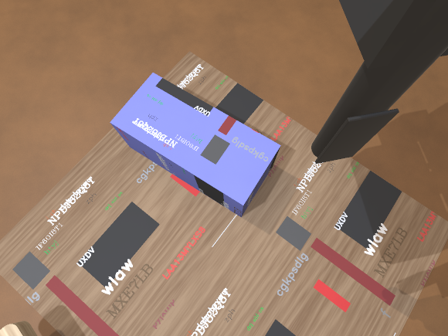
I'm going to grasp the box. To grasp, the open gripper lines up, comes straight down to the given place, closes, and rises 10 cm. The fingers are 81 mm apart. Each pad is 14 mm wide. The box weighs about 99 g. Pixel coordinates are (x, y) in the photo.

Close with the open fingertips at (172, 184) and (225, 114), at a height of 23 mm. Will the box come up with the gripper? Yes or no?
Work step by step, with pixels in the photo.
Way in: clear.
The fingers overlap it by 31 mm from their tips.
Width at the pads: 57 mm
Once gripped, the pads press on it head-on.
Weight: about 99 g
Center of mass: (198, 146), 2 mm horizontally from the middle of where it's gripped
The pads can hold that.
Answer: Yes
